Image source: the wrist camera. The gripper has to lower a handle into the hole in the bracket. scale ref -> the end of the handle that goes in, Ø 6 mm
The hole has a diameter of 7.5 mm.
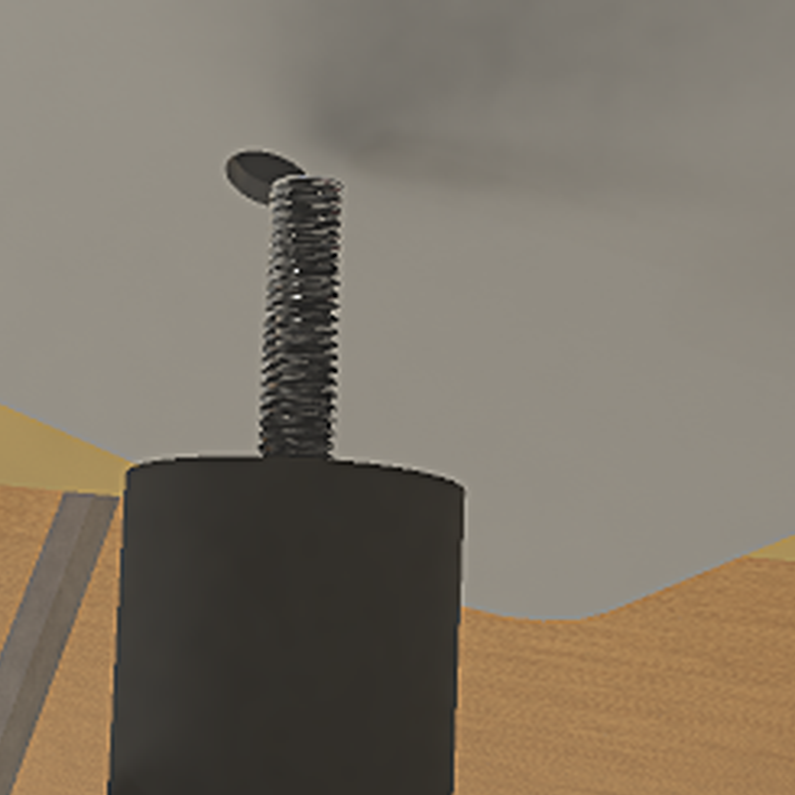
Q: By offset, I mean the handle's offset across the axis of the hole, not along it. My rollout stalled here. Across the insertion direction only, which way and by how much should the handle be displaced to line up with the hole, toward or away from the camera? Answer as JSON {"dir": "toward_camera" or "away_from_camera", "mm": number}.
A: {"dir": "away_from_camera", "mm": 5.7}

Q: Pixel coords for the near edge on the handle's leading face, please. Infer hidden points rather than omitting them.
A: (315, 174)

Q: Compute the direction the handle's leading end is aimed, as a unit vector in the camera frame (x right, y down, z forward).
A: [0.05, -0.96, 0.27]

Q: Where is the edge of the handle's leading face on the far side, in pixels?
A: (301, 197)

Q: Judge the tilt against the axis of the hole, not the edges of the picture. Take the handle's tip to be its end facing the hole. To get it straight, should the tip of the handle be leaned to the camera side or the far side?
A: Lean it 14° to the far side.

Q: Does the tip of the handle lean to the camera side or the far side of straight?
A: It leans to the camera side, by 14°.

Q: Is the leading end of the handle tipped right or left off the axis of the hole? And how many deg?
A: left, 15°

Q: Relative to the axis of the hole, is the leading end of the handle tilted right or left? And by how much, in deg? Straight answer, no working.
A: left, 15°

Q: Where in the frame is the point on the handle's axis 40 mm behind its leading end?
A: (283, 714)

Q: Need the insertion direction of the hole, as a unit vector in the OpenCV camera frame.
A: [0.28, -0.81, 0.51]

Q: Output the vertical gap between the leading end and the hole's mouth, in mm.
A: 3.2 mm

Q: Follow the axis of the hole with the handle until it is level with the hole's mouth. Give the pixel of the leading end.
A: (319, 154)

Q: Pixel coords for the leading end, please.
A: (308, 186)

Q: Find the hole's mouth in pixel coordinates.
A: (268, 179)
